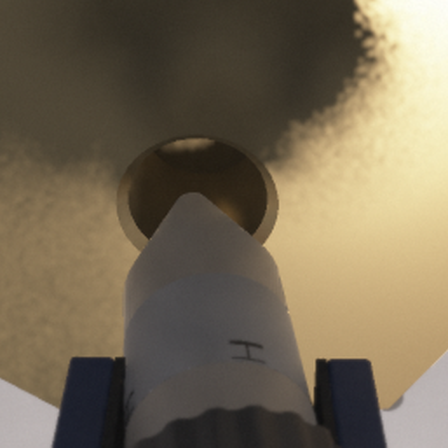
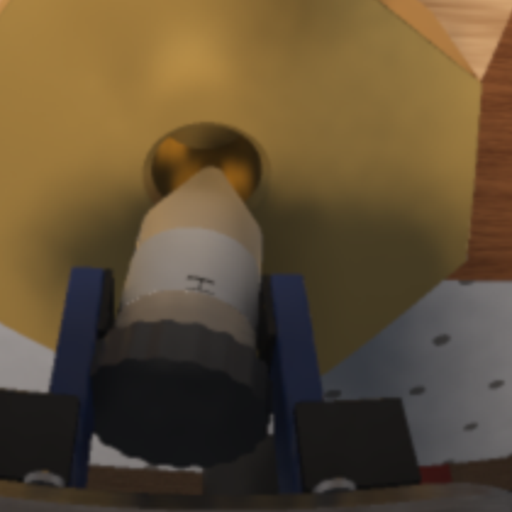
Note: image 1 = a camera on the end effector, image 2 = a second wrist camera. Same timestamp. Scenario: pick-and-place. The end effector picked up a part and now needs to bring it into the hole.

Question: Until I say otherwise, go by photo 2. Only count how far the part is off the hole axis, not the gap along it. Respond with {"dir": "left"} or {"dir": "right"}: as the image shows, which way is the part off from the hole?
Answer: {"dir": "right"}
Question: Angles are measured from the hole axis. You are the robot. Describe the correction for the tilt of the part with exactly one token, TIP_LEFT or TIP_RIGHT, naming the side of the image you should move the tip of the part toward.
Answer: TIP_LEFT
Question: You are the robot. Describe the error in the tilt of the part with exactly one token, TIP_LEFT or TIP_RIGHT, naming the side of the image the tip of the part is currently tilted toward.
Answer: TIP_RIGHT
